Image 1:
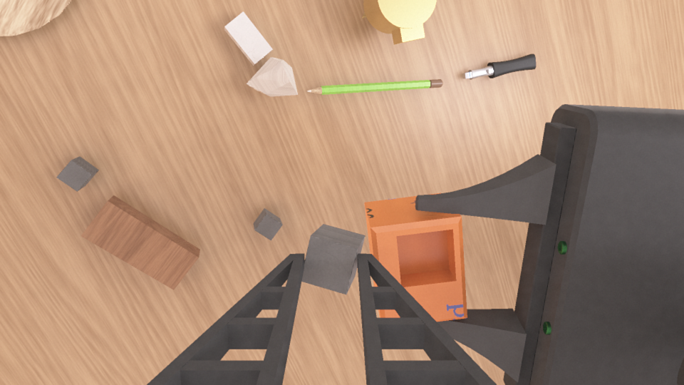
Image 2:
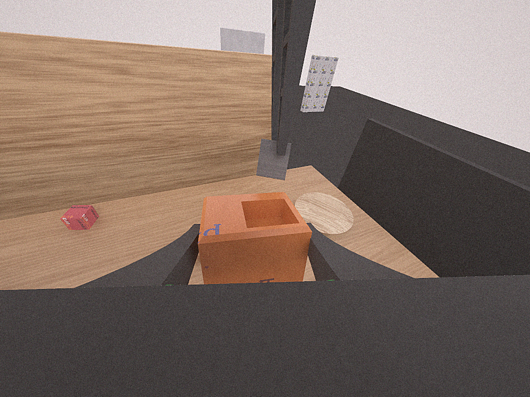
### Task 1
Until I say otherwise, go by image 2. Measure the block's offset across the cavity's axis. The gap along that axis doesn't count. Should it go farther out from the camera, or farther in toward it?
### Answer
Farther in toward the camera, 34.9 mm.

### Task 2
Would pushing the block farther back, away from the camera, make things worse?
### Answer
Yes

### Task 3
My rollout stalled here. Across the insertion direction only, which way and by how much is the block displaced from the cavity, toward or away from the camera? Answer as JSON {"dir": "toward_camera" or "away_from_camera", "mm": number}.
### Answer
{"dir": "away_from_camera", "mm": 34.9}

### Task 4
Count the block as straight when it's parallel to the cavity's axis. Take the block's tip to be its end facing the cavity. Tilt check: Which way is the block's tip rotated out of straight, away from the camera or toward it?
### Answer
The tip is rotated 12° toward the camera.

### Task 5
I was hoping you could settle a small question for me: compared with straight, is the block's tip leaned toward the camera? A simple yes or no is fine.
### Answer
Yes

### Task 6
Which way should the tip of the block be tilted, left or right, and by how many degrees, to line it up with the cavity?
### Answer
Right, 6 degrees

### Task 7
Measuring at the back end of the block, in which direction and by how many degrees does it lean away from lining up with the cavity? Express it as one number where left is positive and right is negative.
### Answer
-6°

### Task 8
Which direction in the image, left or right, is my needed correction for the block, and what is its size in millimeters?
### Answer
Left, 0.8 mm

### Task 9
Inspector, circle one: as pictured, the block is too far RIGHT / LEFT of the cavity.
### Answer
Right
